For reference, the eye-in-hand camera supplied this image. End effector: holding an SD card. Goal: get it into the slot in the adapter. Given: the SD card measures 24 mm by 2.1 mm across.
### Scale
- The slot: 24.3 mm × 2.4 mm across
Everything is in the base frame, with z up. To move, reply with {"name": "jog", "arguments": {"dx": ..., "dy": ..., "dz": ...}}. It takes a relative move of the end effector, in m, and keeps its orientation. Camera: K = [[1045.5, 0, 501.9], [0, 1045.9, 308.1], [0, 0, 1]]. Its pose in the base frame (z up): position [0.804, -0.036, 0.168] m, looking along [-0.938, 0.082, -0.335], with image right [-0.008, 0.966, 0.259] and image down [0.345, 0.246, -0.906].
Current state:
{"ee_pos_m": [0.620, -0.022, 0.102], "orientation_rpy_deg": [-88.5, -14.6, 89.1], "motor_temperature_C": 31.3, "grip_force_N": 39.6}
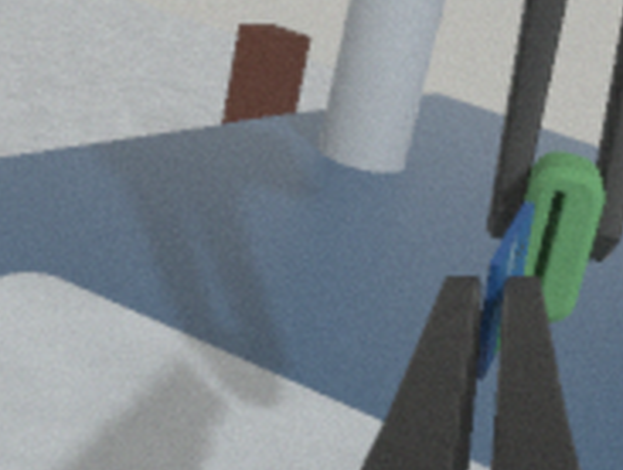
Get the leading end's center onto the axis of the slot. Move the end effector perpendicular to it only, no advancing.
{"name": "jog", "arguments": {"dx": 0.000, "dy": 0.005, "dz": 0.001}}
